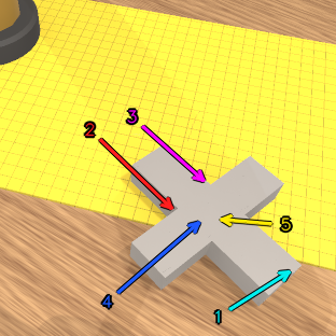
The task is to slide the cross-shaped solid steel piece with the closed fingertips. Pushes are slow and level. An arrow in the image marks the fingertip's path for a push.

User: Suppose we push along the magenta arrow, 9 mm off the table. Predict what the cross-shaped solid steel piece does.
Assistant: It slides along with almost no turn.
